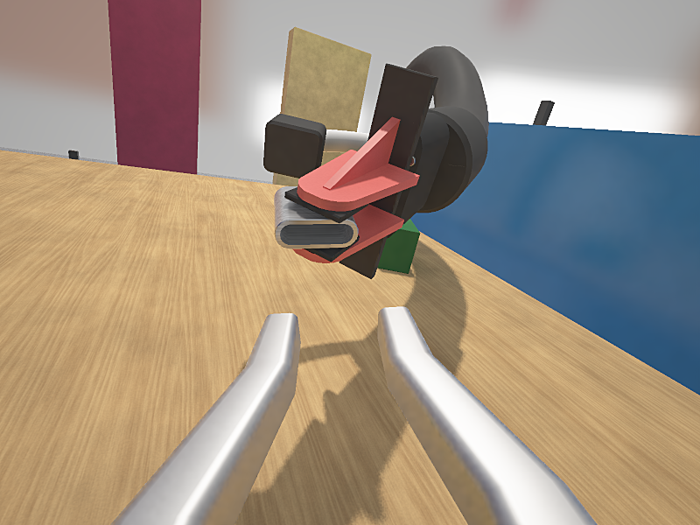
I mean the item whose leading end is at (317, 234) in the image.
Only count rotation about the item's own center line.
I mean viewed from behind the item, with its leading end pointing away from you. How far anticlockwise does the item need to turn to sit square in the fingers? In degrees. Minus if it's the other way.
6.1

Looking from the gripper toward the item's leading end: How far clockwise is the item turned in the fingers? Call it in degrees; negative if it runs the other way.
6.1
